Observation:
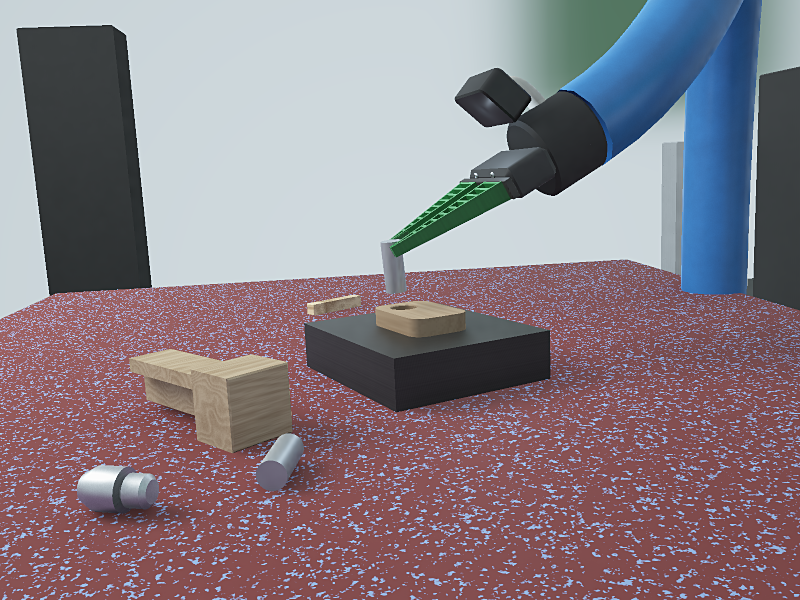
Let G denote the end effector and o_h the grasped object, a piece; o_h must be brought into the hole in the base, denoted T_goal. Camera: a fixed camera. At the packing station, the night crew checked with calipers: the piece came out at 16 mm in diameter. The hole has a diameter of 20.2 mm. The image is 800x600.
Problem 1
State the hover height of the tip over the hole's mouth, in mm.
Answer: 13 mm
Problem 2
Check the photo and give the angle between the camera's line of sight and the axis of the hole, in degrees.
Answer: 80°
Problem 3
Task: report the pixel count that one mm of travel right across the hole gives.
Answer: 1.3
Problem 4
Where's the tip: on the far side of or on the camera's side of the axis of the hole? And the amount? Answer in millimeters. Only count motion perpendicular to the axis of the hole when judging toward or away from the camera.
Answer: Unclear from this view: probably between 9 mm to the camera's side and 9 mm to the far side. I'd look again from closer, or from another side.
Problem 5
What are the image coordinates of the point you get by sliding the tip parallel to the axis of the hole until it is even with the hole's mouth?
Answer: [397, 307]
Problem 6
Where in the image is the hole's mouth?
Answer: [403, 307]
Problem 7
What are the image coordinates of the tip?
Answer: [396, 291]
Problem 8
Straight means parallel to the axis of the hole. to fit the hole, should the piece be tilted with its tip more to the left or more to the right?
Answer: left
